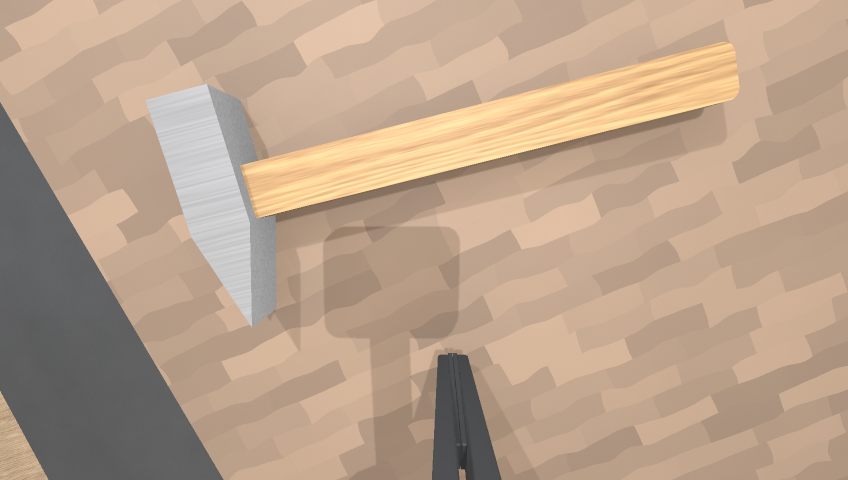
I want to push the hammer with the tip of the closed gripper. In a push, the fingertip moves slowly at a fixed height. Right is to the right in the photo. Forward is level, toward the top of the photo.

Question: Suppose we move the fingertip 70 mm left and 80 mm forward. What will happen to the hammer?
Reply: It slides, and turns counterclockwise by about 25° (seen from above).

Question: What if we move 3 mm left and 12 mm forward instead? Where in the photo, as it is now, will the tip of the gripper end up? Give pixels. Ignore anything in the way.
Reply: (445, 333)
